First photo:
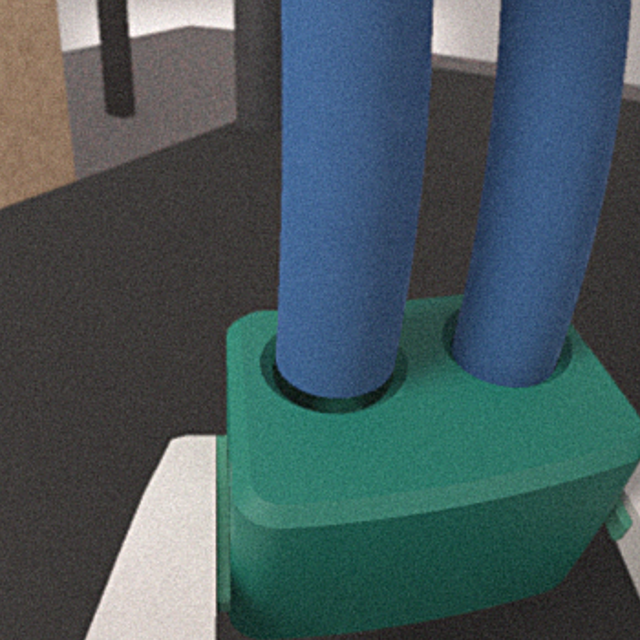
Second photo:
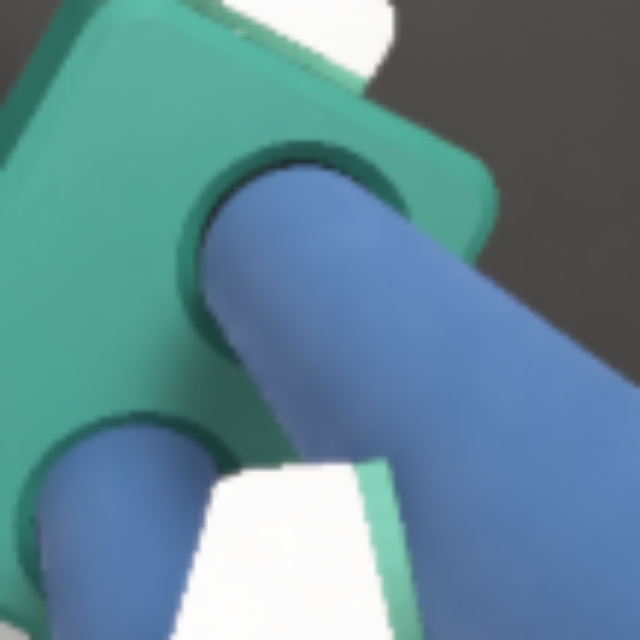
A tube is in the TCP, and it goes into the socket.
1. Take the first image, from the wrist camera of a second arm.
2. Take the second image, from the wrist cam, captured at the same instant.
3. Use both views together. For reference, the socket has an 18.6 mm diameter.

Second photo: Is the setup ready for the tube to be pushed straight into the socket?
Yes. It's lined up and straight, so slide it straight in.
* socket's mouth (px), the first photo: [334, 361]
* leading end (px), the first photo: [335, 356]
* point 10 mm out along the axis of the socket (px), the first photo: [340, 308]
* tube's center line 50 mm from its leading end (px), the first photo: [357, 13]
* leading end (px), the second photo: [298, 262]
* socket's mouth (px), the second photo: [296, 259]
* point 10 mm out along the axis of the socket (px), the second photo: [316, 281]
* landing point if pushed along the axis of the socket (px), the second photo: [296, 261]
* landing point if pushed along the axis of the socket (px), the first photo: [335, 361]
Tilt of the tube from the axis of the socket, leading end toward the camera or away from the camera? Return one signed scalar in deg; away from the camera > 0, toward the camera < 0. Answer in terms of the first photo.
0
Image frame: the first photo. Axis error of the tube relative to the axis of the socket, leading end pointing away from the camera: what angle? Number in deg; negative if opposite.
0
